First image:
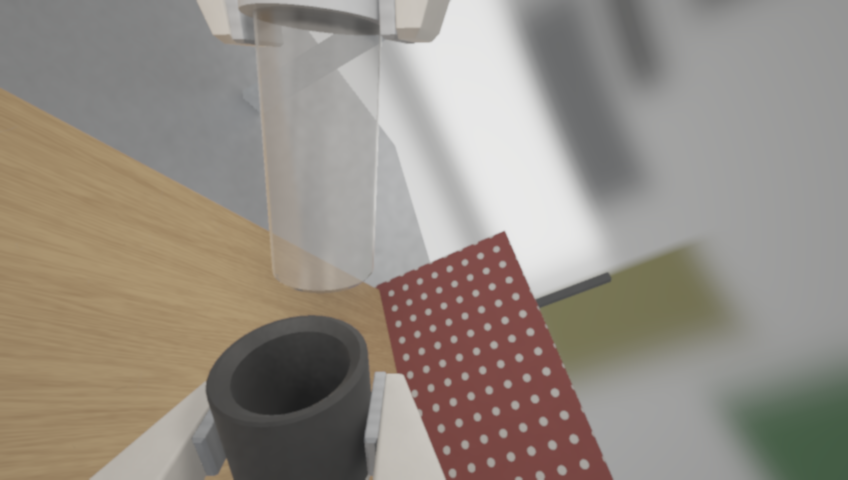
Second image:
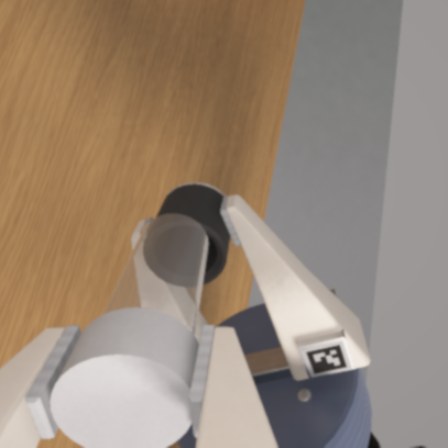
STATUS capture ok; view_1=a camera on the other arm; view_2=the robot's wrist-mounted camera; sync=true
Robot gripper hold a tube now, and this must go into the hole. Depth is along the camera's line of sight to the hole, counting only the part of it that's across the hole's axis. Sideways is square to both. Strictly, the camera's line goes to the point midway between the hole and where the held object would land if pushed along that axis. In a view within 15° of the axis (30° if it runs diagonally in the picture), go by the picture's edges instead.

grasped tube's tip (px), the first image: (324, 271)
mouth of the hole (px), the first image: (291, 358)
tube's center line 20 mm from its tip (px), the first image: (322, 157)
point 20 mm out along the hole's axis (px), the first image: (269, 246)
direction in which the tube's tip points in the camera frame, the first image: [-0.08, 0.93, 0.36]
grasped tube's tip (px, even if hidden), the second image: (175, 241)
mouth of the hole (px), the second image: (185, 255)
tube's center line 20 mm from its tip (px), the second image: (160, 289)
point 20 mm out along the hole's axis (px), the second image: (170, 304)
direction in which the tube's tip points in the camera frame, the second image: [-0.07, -0.37, 0.92]
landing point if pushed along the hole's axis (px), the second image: (182, 221)
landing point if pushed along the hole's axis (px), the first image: (330, 317)
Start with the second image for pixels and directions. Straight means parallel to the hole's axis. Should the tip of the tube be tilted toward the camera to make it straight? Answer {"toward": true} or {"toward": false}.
{"toward": true}
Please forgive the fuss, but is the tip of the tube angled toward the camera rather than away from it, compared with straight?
No
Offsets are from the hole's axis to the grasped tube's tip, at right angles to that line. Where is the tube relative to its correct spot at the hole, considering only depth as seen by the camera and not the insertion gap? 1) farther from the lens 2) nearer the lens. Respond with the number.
2
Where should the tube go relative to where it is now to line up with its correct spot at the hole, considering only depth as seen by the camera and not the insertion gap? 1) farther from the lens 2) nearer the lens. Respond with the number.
1
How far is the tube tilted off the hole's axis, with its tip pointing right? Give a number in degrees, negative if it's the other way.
-2
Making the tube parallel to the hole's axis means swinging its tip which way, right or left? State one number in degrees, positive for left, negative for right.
-2
